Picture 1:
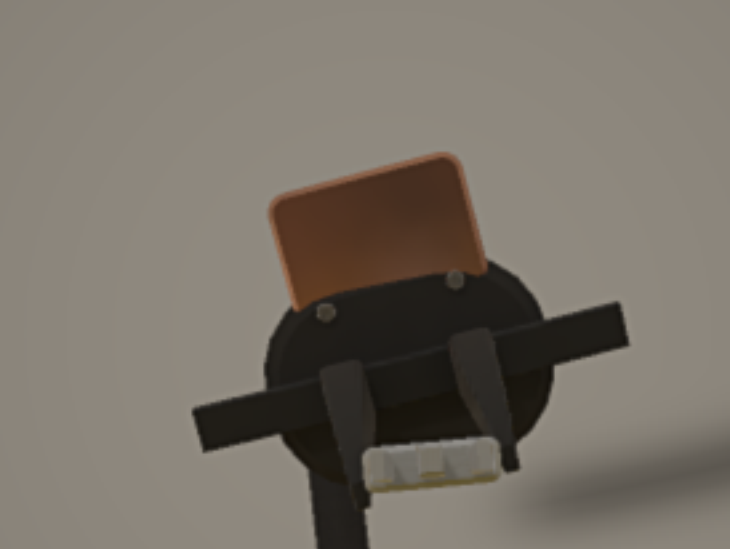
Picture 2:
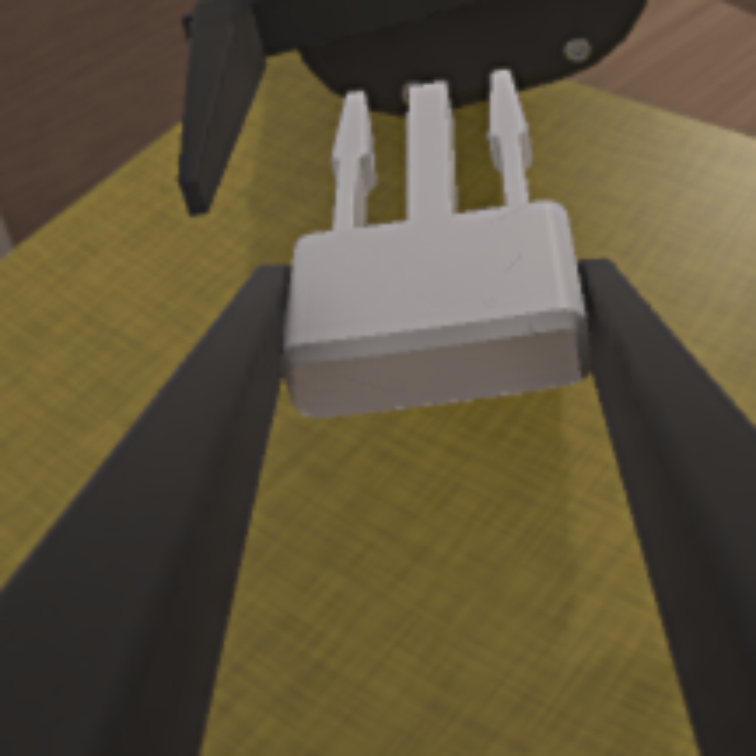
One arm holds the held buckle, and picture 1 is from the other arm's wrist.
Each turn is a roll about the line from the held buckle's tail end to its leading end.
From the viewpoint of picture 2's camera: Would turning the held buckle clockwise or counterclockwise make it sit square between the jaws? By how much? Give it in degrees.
clockwise, 9°
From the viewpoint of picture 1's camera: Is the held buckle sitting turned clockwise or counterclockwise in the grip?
clockwise
